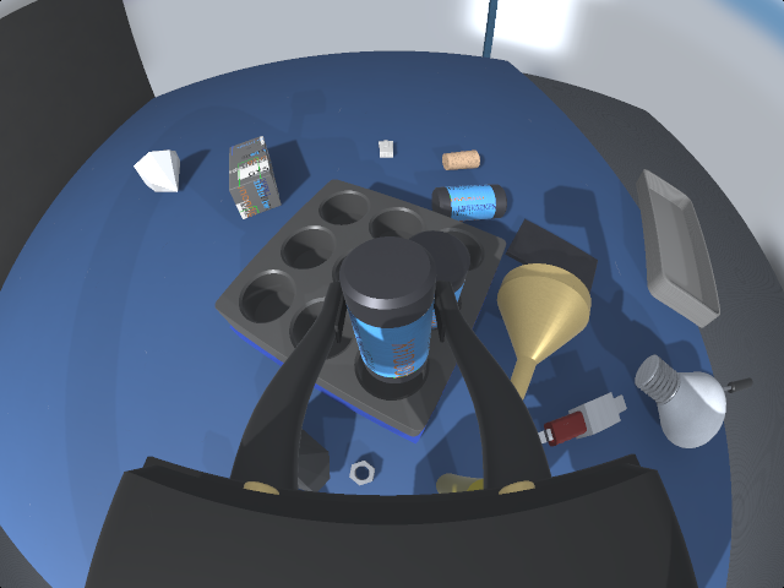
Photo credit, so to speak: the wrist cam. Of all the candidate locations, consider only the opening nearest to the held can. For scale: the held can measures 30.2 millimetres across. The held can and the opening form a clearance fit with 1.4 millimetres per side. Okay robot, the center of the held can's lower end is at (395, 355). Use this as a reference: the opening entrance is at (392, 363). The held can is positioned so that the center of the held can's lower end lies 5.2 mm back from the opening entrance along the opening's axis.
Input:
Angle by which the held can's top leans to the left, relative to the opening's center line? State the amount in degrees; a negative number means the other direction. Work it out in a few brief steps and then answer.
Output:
Lower end at (395, 355)
50 mm back along its center line: (389, 286)
If it were straight, that would be at (396, 299)
The difference has a component of 7.2 px to the left
At about 3.09 px/mm, that's 7.2 / 3.09 = 2.3 mm
Its top leans asin(2.3 / 50) = 3° that way, so its lower end points to the right
So: 3
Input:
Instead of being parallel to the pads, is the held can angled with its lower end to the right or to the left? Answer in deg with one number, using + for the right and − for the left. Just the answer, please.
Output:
3
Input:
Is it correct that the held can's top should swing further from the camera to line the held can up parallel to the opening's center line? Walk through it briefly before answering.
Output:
Lower end at (395, 355)
50 mm back along its center line: (389, 286)
If it were straight, that would be at (396, 299)
The difference has a component of 13.7 px further from the camera
At about 2.61 px/mm, that's 13.7 / 2.61 = 5.2 mm
Its top leans asin(5.2 / 50) = 6° that way, so its lower end points nearer to the camera
So: no
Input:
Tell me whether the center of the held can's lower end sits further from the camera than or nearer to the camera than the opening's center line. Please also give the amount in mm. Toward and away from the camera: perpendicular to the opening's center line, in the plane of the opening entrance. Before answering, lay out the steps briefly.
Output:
Lower end at (395, 355), opening at (392, 363)
Gap along the axis ≈ 5.2 mm
Pushed straight in, it lands at (395, 358)
Its miss has a component of 5.1 px further from the camera
Scale that way ≈ 1.96 px/mm
Offset = 5.1 / 1.96 = 2.6 mm
So: further, 2.6 mm
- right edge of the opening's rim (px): (426, 363)
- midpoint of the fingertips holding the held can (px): (390, 286)
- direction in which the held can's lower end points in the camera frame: [0.05, 0.62, 0.79]
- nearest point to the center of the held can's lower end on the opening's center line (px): (391, 360)
